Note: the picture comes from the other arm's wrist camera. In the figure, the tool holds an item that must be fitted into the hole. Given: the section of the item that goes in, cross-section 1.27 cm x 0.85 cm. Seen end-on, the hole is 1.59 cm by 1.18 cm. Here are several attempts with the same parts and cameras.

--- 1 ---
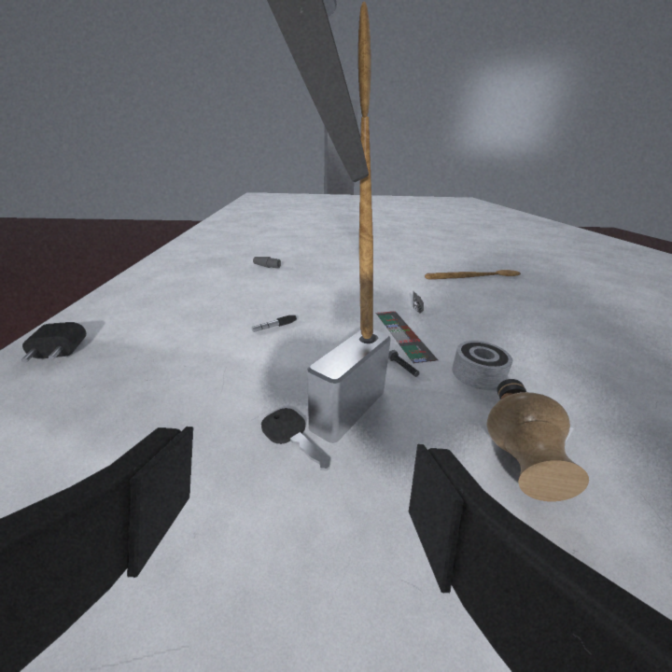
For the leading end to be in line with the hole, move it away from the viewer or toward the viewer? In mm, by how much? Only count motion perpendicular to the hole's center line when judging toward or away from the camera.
7.7 mm away
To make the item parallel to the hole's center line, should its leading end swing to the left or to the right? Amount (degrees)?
5° left
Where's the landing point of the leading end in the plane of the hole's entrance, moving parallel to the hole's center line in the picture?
(366, 343)

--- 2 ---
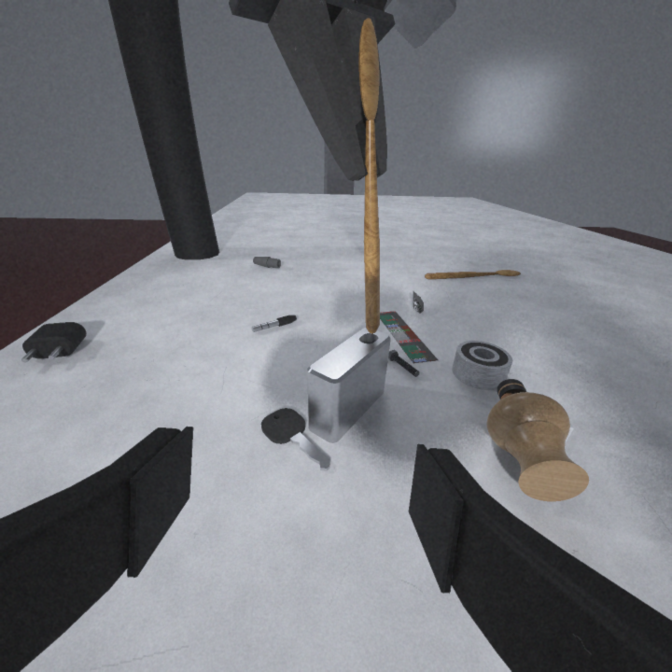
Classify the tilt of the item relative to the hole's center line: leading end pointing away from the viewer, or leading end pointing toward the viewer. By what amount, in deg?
3° toward
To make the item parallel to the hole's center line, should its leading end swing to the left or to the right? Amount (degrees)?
6° left
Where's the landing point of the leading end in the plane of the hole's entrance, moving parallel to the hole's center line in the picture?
(372, 338)

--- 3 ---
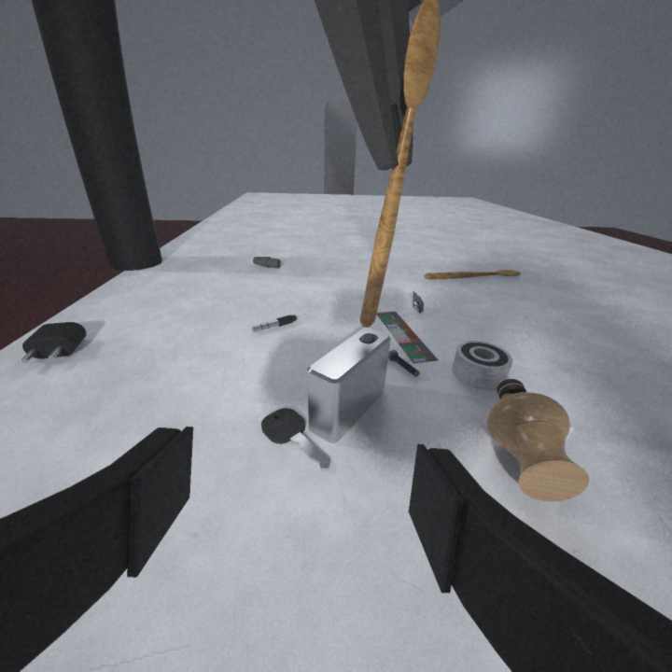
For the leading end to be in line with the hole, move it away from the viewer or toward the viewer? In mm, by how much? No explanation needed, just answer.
1.9 mm away
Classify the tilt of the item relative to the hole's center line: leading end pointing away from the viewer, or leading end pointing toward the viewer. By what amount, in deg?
2° toward
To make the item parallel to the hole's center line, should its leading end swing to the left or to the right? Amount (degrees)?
6° right
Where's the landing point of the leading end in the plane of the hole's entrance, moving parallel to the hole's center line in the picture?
(365, 339)

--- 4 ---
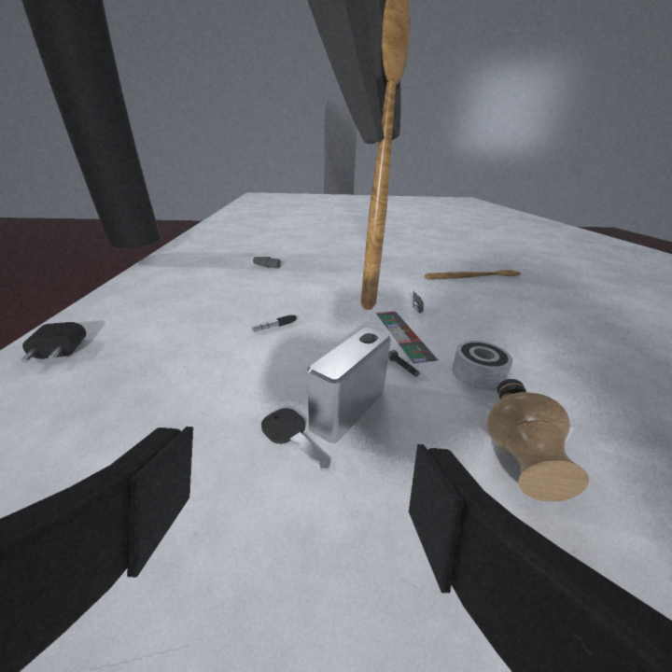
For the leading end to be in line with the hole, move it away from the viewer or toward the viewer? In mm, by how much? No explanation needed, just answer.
4.2 mm away
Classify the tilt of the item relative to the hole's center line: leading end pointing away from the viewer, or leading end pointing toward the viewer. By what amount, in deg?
10° toward
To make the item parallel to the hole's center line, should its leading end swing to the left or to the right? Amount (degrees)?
1° right
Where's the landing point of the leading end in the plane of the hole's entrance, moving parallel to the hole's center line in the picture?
(365, 341)
